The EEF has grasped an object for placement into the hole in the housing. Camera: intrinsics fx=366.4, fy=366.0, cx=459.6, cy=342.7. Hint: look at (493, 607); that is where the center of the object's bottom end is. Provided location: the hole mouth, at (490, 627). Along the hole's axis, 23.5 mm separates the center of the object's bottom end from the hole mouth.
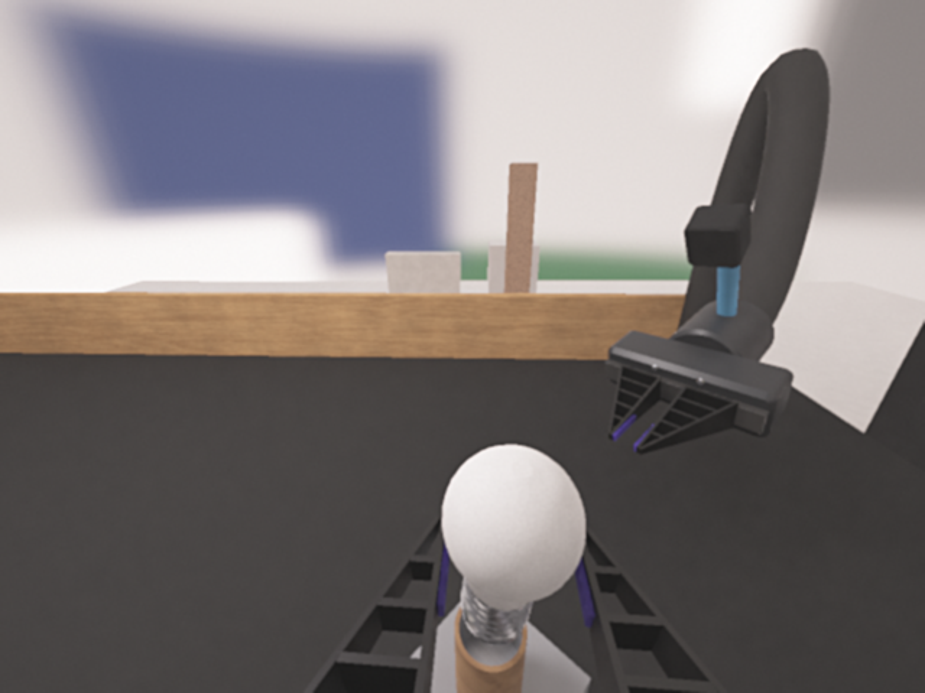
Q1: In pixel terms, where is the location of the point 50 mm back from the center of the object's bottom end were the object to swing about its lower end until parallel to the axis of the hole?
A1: (497, 512)
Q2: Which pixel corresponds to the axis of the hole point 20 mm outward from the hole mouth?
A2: (491, 597)
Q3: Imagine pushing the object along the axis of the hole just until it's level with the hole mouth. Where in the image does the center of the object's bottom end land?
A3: (492, 642)
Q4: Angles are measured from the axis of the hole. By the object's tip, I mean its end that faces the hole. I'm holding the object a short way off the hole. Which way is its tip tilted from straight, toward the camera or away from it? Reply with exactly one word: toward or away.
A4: away
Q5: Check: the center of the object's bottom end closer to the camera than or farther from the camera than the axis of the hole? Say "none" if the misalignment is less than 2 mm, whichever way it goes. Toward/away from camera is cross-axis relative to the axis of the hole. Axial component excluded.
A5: Closer
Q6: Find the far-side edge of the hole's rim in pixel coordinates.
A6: (491, 595)
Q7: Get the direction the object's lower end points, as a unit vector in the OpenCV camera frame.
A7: [-0.06, 0.87, 0.49]
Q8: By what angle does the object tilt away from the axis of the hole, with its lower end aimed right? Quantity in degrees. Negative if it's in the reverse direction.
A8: -5
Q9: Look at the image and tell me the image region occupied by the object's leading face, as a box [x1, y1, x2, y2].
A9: [463, 575, 524, 643]
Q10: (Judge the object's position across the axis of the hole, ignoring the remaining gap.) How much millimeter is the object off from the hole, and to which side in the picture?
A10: 1 mm to the right
